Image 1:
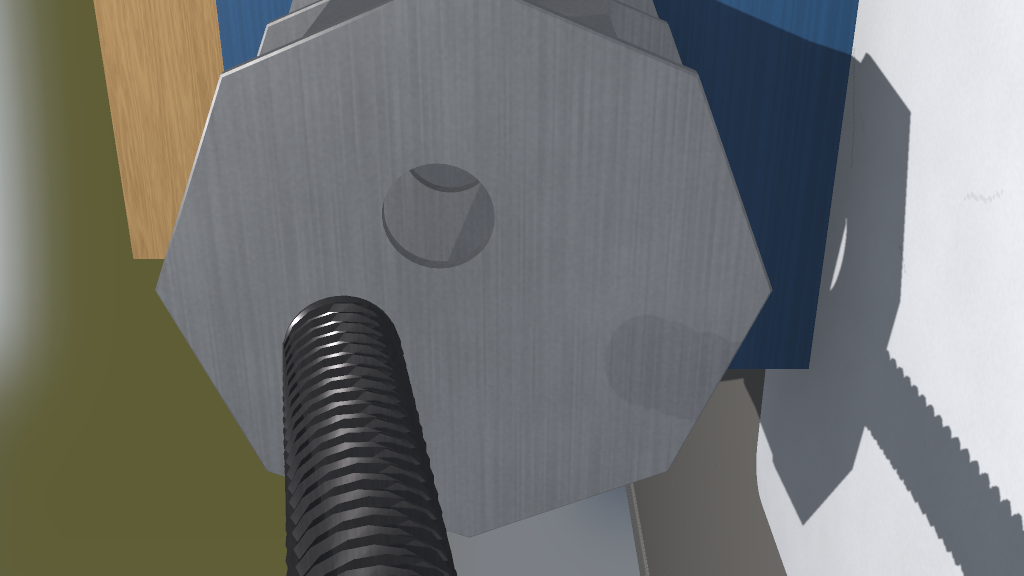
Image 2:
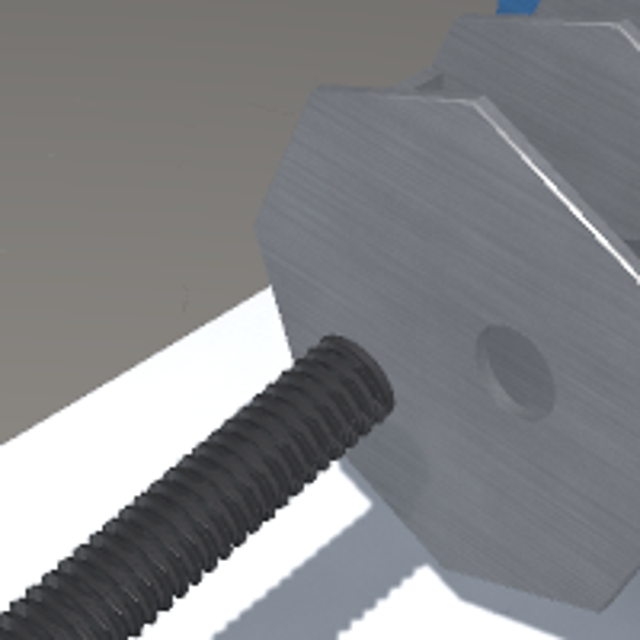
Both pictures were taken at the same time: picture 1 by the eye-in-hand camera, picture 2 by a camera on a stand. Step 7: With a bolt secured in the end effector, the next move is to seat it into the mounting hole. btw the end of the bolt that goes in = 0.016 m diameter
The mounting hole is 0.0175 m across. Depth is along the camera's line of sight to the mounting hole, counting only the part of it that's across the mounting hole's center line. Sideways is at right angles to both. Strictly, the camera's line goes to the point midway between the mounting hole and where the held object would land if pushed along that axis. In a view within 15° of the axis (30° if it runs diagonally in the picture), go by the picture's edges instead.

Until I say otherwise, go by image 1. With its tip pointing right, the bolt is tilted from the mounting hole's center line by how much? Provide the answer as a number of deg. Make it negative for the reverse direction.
-11

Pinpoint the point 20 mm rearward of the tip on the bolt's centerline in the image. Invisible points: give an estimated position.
(351, 422)

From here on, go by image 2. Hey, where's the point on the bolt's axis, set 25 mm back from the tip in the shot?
(243, 474)

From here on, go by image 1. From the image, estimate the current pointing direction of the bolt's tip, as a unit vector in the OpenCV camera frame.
[-0.20, -0.41, 0.89]

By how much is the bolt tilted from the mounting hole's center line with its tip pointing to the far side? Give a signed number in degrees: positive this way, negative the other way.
4

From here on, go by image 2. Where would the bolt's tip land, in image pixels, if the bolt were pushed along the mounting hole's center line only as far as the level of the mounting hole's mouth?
(485, 296)

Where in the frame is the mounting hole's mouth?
(514, 373)

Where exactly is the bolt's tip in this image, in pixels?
(359, 373)

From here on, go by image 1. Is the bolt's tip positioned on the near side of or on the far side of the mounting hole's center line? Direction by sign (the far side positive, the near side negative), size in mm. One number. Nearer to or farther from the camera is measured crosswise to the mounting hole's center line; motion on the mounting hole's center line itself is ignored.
10

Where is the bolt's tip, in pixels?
(341, 346)

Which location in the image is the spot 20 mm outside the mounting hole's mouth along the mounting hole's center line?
(429, 271)

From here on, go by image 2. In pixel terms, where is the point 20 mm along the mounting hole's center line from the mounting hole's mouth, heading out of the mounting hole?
(428, 429)

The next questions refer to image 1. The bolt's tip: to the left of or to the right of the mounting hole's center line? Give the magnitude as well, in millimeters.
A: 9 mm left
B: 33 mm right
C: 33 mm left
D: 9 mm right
A

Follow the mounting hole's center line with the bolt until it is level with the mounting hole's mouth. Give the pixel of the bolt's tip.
(366, 260)

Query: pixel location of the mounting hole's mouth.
(438, 217)
